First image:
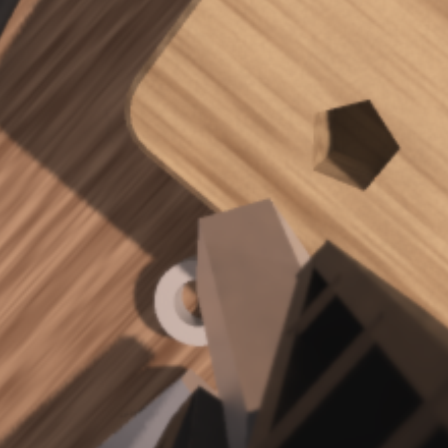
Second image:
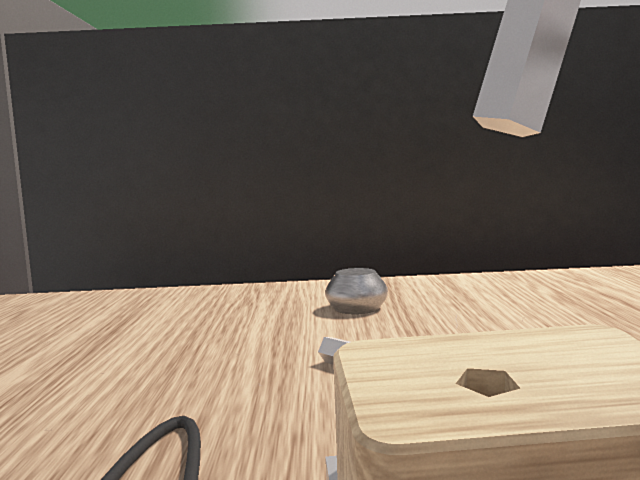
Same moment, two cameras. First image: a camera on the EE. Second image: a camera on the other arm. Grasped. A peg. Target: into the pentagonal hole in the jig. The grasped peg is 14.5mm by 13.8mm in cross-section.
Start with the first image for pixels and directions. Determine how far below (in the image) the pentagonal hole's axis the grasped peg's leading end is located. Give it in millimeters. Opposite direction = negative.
4
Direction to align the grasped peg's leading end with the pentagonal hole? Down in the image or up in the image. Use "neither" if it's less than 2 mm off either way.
Up
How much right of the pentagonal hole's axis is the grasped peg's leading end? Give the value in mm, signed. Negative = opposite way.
-2
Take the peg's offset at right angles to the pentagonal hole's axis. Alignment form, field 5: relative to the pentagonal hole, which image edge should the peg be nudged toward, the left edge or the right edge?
Right edge
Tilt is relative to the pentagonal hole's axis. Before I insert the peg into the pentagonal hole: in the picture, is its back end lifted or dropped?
Dropped
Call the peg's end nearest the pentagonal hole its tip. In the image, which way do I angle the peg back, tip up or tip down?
Tip down
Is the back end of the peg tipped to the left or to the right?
right
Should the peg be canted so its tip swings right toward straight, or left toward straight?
Right
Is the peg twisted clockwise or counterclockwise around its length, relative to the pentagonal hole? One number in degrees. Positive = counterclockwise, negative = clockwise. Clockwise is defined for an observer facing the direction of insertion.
-1
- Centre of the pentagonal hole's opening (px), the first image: (352, 144)
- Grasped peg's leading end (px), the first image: (247, 254)
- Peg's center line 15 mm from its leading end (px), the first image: (262, 297)
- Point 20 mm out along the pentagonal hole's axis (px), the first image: (329, 165)
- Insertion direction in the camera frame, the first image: [0.21, -0.22, 0.95]
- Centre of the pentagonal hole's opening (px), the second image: (487, 381)
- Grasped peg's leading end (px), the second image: (505, 126)
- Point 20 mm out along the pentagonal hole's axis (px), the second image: (489, 305)
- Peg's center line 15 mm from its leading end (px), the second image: (525, 59)
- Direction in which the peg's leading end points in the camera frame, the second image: [-0.28, 0.96, 0.05]
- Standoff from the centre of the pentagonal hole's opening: 63 mm
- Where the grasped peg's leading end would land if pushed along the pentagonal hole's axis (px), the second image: (495, 388)
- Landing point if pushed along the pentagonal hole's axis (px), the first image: (339, 165)
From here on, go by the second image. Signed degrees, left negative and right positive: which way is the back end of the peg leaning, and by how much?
+14°
